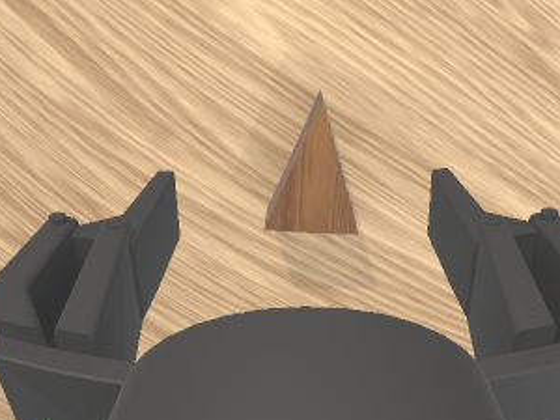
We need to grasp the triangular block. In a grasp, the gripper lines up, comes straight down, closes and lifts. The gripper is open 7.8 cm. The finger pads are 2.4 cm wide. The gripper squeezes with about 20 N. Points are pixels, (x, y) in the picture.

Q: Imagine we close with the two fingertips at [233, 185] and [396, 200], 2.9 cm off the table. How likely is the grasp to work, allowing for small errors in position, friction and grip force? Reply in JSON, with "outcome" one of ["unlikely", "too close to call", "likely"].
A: {"outcome": "unlikely"}
